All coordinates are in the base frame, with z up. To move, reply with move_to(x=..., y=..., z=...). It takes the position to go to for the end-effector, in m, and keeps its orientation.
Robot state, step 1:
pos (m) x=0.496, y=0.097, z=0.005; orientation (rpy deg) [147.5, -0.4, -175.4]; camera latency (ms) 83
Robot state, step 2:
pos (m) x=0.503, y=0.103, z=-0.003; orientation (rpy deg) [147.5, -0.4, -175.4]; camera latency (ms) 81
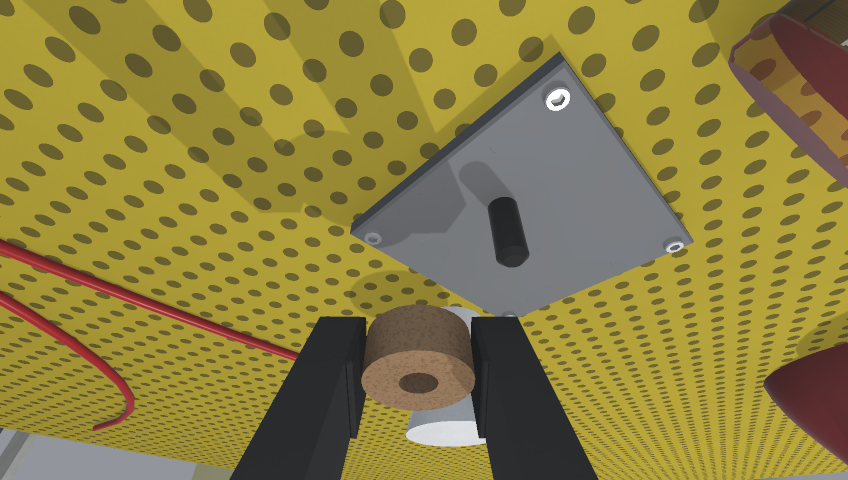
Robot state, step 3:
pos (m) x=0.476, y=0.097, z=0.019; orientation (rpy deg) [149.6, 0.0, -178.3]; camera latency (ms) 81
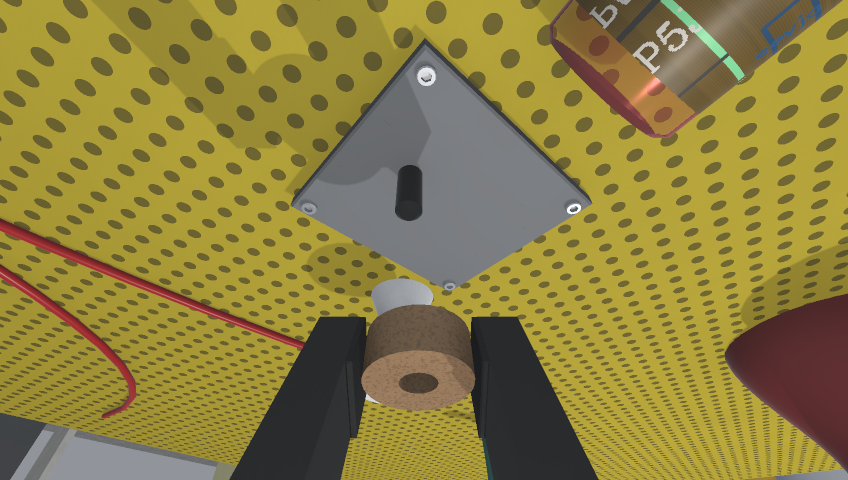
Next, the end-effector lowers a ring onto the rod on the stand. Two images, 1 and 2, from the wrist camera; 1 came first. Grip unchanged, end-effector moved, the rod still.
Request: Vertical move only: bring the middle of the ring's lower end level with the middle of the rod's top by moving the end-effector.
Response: move_to(x=0.476, y=0.097, z=-0.013)
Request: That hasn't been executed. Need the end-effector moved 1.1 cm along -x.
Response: move_to(x=0.465, y=0.097, z=0.019)
